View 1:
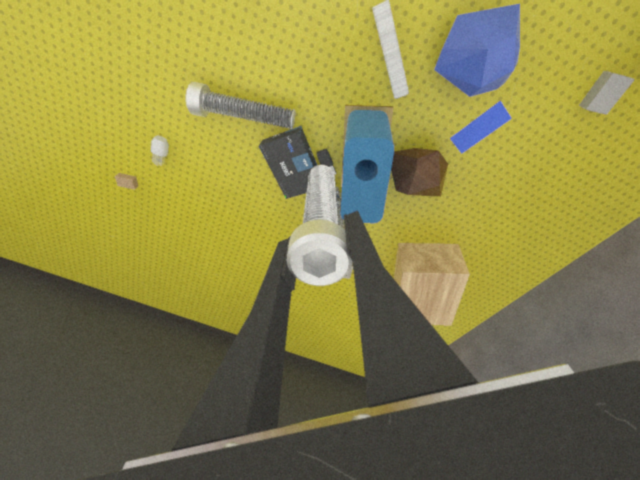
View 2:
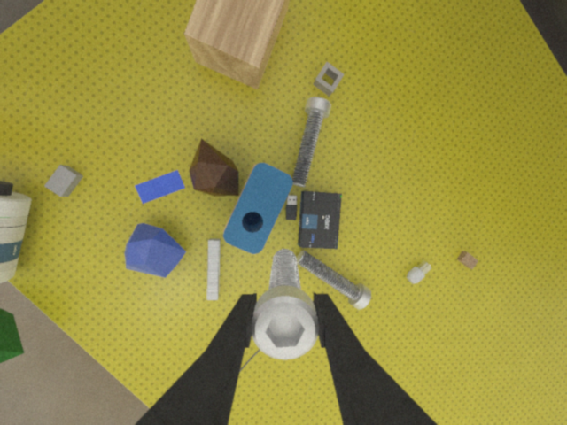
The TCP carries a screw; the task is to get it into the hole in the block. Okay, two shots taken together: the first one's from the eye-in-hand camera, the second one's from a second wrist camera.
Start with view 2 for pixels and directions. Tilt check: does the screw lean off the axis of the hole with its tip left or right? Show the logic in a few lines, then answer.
Tip at (284, 259)
50 mm back along its center line: (284, 282)
If it were straight, that would be at (294, 278)
The difference has a component of 10.0 px left
At about 1.5 px/mm, that's 10.0 / 1.5 = 6.7 mm
Its rear end leans asin(6.7 / 50) = 8° that way, so its tip points right
=> right
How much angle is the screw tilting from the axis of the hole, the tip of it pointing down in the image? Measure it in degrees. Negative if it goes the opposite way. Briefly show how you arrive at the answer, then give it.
Tip at (284, 259)
50 mm back along its center line: (284, 282)
If it were straight, that would be at (294, 278)
The difference has a component of 4.2 px down in the image
At about 1.48 px/mm, that's 4.2 / 1.48 = 2.8 mm
Its rear end leans asin(2.8 / 50) = 3° that way, so its tip points up in the image
=> -3
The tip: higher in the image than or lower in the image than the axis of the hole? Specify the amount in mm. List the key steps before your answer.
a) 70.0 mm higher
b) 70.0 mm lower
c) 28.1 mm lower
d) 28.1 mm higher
Tip at (284, 259), hole at (252, 222)
Gap along the axis ≈ 43.1 mm
Pushed straight in, it lands at (278, 249)
Its miss has a component of 27.8 px down in the image
Scale that way ≈ 0.99 px/mm
Offset = 27.8 / 0.99 = 28.1 mm
=> c
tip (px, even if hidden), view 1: (321, 176)
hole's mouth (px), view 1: (366, 170)
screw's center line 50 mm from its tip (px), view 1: (320, 207)
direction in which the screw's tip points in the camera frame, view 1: [0.01, -0.56, 0.83]
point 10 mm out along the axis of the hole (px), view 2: (252, 223)
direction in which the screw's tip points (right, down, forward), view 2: [0.00, -0.12, 0.99]
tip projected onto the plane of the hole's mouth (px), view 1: (326, 153)
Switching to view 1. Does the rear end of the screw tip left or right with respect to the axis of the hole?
right
